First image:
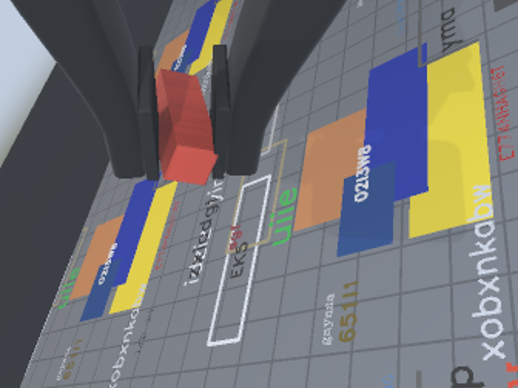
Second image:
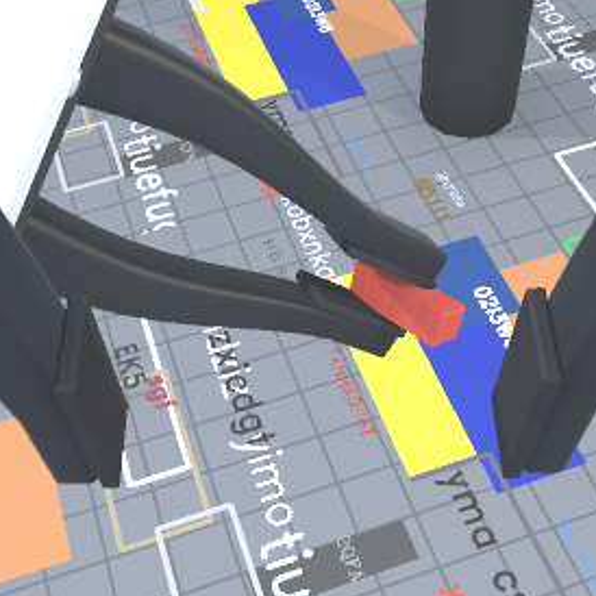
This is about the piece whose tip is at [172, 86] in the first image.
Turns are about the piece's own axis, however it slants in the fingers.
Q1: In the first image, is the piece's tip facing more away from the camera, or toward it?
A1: Away
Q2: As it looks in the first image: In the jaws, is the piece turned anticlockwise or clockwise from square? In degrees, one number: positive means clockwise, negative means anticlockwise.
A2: 19
